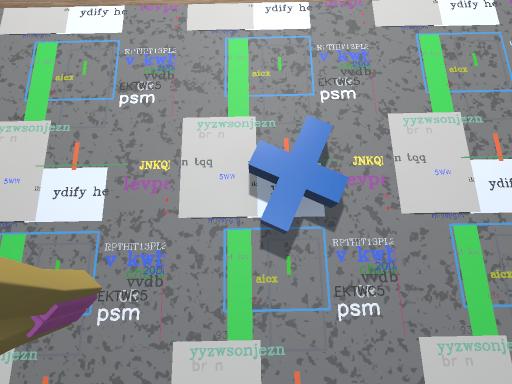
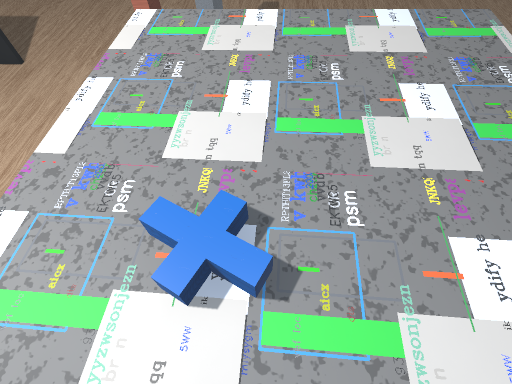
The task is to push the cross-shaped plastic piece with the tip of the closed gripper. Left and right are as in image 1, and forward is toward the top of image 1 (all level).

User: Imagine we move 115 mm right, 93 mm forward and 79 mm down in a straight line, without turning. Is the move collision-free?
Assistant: Yes.
